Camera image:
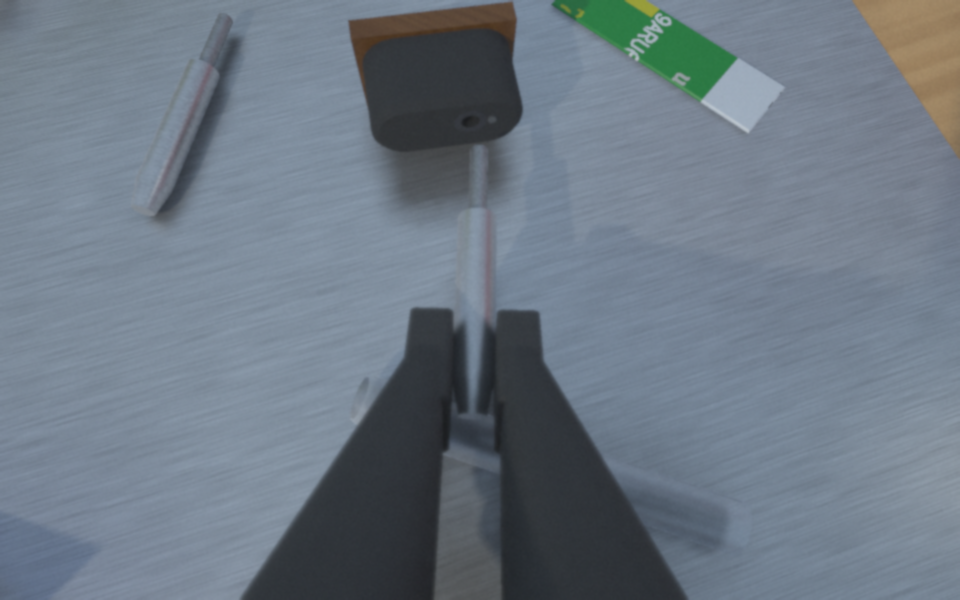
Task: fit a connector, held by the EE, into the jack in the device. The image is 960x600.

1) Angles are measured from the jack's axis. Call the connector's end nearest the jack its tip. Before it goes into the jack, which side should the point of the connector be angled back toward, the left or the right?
It should be angled back toward the left.
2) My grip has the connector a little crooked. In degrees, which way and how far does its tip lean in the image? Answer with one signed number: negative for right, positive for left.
-10°
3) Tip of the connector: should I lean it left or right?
Left.
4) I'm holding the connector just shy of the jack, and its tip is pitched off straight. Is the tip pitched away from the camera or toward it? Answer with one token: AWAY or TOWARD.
AWAY
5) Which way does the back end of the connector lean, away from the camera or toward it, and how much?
Toward the camera, 5 degrees.
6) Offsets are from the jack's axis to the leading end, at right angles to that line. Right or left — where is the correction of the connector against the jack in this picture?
Left
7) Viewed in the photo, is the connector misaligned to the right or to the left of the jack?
Right
